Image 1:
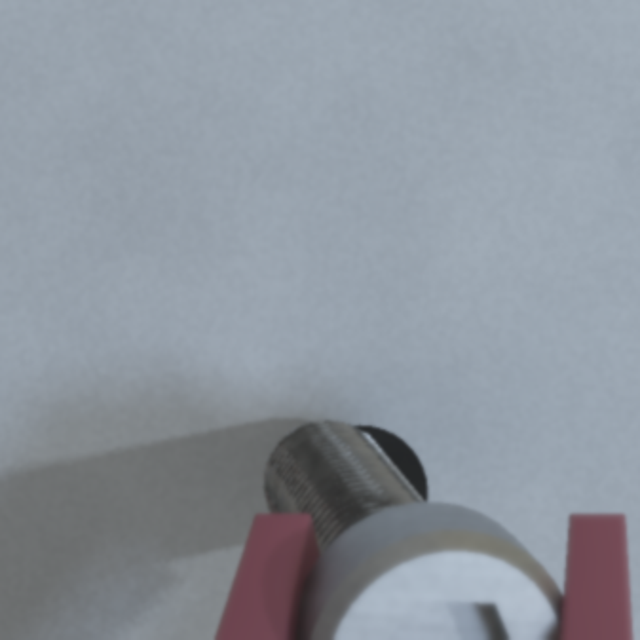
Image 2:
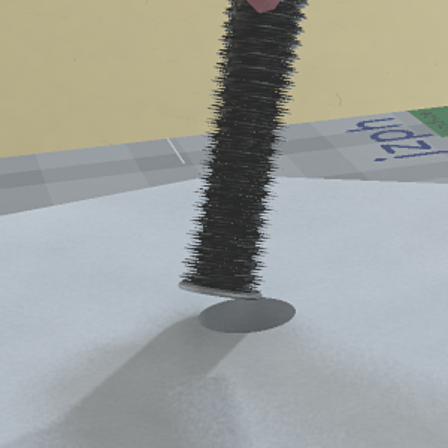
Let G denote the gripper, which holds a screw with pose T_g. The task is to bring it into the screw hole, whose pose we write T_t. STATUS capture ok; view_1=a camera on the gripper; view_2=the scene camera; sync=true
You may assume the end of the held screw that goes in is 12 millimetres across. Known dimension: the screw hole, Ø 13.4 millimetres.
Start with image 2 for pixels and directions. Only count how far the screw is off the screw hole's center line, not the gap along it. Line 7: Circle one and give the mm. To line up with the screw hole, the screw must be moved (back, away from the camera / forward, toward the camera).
Back, away from the camera, 1.1 mm
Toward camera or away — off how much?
1.1 mm toward the camera.
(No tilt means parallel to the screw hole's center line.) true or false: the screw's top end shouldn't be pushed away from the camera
true
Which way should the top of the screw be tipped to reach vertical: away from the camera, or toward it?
toward
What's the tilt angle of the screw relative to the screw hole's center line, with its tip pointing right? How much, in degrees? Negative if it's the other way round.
-13
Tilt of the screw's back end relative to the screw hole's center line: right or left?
Right
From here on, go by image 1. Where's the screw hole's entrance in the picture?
(361, 491)
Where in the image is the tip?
(323, 477)
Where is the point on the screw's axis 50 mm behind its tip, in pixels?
(417, 624)
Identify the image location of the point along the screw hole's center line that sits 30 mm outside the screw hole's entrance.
(288, 569)
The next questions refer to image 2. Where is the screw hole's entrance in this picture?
(246, 314)
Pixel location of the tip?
(219, 294)
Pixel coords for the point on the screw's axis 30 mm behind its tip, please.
(255, 75)
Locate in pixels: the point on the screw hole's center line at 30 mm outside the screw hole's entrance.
(235, 102)
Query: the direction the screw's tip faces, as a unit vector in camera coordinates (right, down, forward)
[-0.15, 0.98, -0.16]
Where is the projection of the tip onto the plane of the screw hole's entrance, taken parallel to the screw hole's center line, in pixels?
(221, 319)
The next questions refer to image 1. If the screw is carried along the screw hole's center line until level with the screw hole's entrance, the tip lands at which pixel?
(331, 469)
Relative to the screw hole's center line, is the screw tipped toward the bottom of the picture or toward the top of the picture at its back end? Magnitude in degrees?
Down, 1 deg
